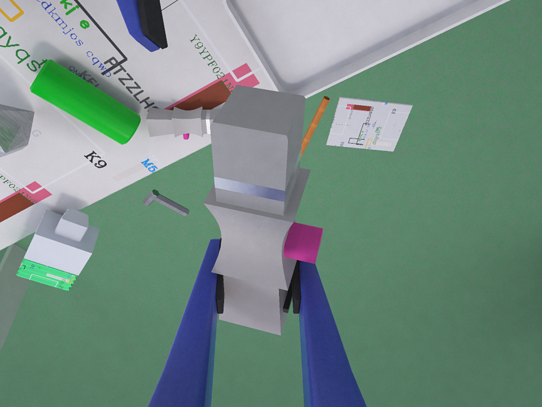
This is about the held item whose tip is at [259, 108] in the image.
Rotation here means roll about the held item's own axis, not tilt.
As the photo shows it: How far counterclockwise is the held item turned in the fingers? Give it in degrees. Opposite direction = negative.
-16
